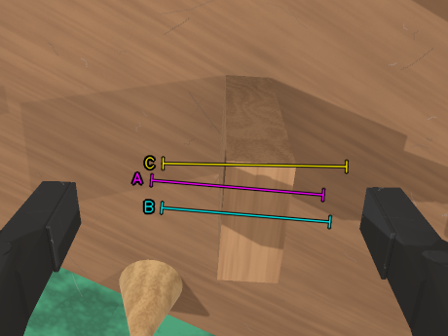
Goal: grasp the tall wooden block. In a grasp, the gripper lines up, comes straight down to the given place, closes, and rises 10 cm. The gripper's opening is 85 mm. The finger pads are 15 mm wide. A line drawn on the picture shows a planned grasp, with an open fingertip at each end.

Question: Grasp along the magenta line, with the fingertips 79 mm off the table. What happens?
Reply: It's held firmly, and lifts cleanly.
